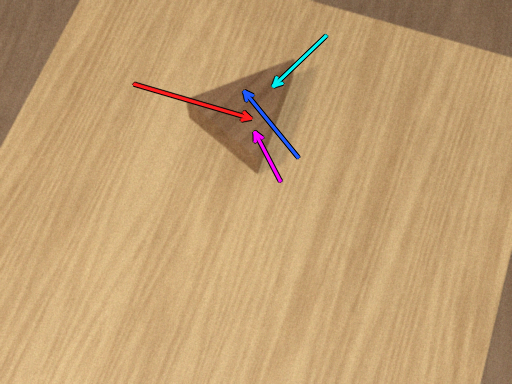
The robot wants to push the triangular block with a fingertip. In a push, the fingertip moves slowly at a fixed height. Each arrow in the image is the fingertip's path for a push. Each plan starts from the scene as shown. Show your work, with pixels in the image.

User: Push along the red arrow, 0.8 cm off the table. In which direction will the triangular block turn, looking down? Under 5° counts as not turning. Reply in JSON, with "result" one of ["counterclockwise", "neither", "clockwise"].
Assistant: Center of mass: (246, 113)
Path: (134, 84) to (250, 118)
Looking along the push, its line passes 0.1 cm right of the center of mass.
The fingertip meets that side 48° from head-on, so it slides along it, and the force ends up right of the center of mass.
That turns it counterclockwise.
Answer: {"result": "counterclockwise"}

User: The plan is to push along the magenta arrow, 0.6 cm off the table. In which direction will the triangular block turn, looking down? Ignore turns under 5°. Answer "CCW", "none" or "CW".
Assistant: Center of mass: (246, 113)
Path: (280, 180) to (255, 132)
The line of the push goes through the center of mass.
The fingertip meets that side 47° from head-on, so it slides along it, and the force ends up left of the center of mass.
That turns it clockwise.
Answer: CW
